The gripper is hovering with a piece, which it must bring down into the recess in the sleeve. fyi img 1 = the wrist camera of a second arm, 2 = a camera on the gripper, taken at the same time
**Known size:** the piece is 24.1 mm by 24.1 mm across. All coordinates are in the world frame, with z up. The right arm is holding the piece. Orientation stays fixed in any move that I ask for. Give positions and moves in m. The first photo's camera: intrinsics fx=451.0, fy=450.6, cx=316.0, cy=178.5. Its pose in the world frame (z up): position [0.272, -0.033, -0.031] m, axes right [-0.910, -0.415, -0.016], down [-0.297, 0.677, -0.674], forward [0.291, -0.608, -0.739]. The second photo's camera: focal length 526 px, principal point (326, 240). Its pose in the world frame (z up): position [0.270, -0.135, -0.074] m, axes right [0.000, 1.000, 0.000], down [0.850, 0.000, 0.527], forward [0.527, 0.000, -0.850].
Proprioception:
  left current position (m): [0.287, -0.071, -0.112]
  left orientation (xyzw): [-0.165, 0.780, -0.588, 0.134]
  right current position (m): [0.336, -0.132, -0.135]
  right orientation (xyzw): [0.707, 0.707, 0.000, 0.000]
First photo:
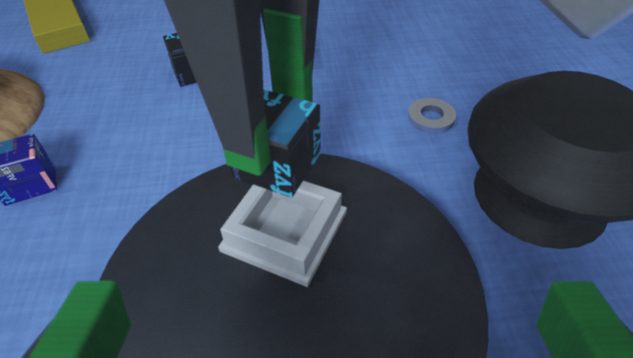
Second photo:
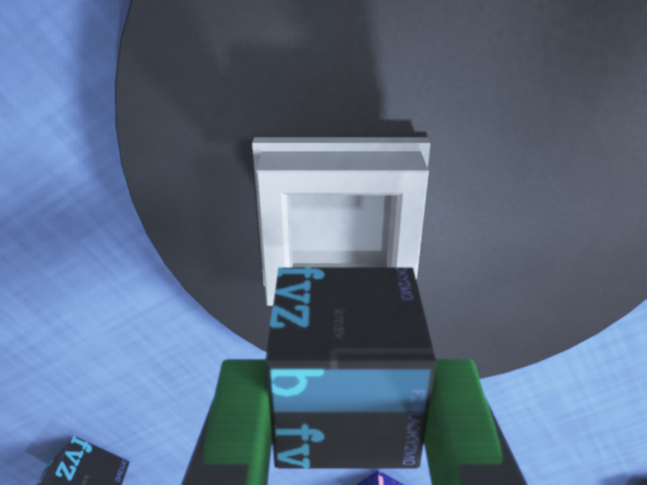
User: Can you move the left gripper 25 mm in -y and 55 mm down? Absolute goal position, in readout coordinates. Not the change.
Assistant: [0.287, -0.096, -0.167]

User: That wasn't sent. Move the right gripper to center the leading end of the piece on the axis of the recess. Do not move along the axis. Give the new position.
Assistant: [0.336, -0.132, -0.135]
